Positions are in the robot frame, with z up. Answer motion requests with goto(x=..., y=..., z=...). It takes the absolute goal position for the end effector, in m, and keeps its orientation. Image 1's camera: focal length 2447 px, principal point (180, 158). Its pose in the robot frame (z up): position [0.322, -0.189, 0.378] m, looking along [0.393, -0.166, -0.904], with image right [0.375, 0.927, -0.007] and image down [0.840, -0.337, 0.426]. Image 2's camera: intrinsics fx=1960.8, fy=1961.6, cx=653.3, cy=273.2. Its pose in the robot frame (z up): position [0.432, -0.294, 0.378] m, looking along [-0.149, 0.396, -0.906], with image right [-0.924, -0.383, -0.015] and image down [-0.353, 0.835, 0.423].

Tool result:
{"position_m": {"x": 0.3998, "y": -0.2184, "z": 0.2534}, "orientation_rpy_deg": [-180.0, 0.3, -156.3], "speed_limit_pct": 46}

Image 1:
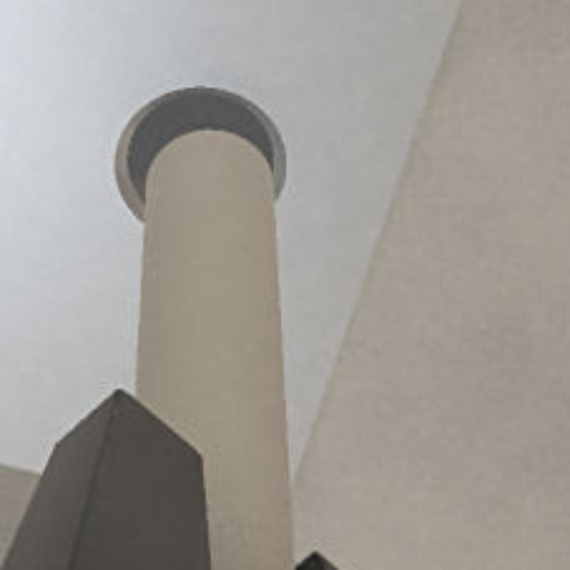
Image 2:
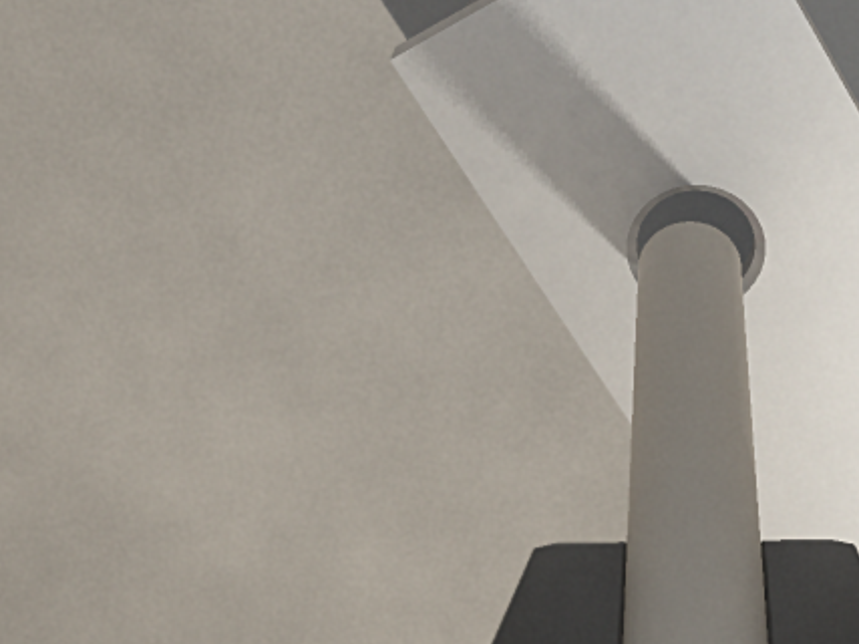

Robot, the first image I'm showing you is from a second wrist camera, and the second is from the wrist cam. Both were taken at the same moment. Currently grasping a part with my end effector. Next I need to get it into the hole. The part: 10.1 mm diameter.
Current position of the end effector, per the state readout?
{"x": 0.3998, "y": -0.2184, "z": 0.2534}
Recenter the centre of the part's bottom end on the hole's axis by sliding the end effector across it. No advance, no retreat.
goto(x=0.3994, y=-0.2190, z=0.2534)
